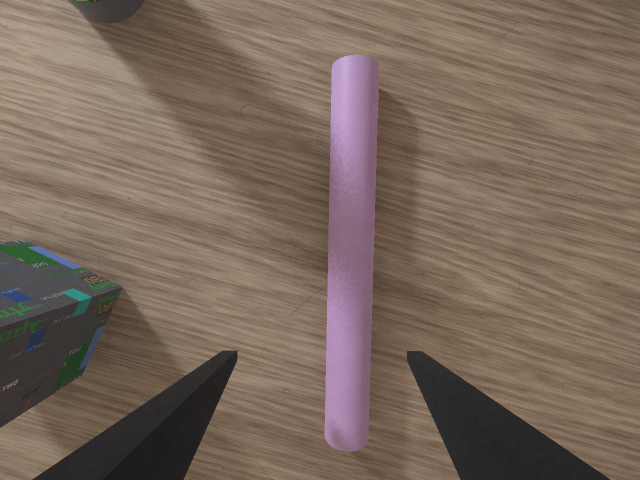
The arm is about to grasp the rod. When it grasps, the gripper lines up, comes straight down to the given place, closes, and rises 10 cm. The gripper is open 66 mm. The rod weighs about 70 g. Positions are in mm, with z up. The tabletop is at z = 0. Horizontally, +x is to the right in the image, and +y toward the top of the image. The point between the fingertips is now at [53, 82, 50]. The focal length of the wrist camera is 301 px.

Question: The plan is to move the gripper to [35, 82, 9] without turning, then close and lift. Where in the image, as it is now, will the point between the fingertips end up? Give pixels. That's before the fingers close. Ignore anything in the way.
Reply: [288, 319]

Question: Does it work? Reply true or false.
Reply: false

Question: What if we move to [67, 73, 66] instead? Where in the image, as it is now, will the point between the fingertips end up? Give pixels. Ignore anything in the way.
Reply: [363, 402]

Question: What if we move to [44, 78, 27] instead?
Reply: [304, 340]

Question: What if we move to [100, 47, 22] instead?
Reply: [418, 399]
